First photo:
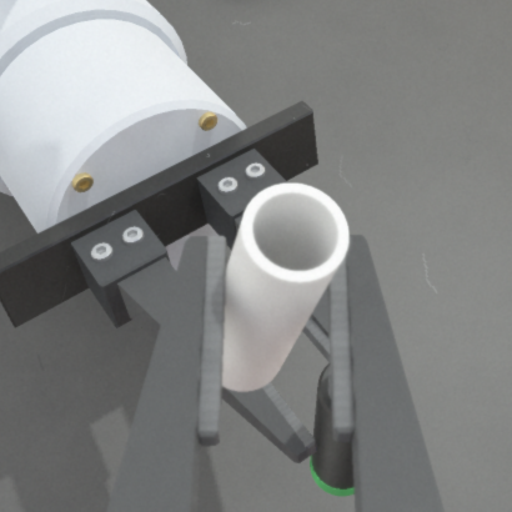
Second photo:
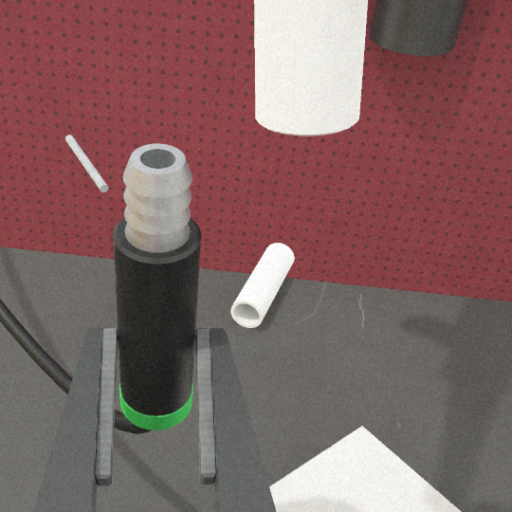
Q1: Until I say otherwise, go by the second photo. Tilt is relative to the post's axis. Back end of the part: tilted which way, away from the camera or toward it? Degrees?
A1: Away from the camera, 10°
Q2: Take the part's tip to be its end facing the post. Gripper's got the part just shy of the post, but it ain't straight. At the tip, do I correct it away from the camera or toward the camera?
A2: Away
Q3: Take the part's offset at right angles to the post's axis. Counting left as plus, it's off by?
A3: -19 mm
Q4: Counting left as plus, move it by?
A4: 19 mm
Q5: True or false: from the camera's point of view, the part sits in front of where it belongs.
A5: True
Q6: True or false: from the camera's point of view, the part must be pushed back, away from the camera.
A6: True
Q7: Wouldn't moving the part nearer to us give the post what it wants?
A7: No
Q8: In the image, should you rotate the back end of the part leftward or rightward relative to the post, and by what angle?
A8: Rightward, 6°
